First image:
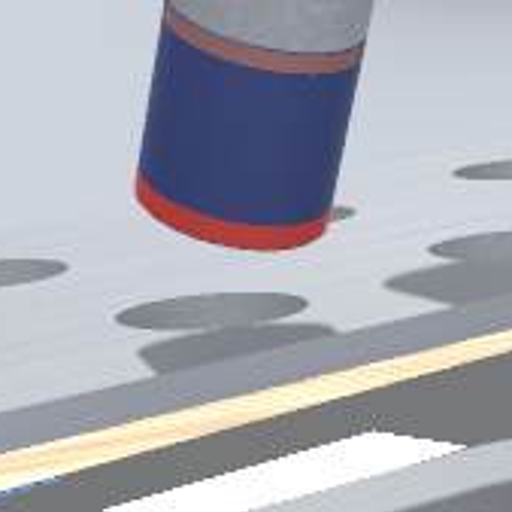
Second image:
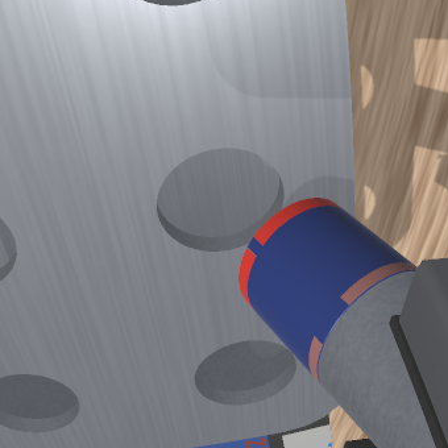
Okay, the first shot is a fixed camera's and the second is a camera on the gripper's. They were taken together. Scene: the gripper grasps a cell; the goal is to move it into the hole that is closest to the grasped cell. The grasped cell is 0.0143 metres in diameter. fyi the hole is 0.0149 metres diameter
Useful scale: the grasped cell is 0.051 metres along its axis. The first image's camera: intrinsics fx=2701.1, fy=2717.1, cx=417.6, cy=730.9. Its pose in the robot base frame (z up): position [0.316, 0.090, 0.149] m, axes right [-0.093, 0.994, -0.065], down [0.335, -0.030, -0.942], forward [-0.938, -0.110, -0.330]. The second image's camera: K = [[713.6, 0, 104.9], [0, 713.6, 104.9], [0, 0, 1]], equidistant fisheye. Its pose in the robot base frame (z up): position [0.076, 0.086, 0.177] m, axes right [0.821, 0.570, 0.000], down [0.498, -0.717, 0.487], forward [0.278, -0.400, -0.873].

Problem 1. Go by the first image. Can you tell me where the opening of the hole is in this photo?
[211, 310]
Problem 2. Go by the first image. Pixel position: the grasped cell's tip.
[230, 209]
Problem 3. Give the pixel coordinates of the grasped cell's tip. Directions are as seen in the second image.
[293, 254]
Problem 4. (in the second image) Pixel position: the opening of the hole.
[220, 202]
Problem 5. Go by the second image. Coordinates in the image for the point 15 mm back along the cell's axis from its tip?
[379, 335]
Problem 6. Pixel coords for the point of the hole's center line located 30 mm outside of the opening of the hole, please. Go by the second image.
[265, 416]
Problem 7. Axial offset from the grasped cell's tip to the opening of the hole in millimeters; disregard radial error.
8 mm
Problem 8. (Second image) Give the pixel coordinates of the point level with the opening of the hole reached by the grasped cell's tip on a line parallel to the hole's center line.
[278, 207]
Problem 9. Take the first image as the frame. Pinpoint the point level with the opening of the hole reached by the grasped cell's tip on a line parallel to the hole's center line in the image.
[240, 324]
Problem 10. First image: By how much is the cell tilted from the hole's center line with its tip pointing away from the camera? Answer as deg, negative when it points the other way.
16
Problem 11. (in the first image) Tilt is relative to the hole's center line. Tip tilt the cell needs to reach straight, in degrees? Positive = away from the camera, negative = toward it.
-16°
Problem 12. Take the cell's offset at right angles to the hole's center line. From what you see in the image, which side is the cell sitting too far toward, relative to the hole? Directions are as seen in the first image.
The right
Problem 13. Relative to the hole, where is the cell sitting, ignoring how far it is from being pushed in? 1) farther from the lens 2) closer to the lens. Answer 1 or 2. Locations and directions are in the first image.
2
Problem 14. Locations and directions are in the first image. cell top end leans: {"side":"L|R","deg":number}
{"side":"R","deg":14}
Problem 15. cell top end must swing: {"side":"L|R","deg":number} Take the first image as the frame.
{"side":"L","deg":14}
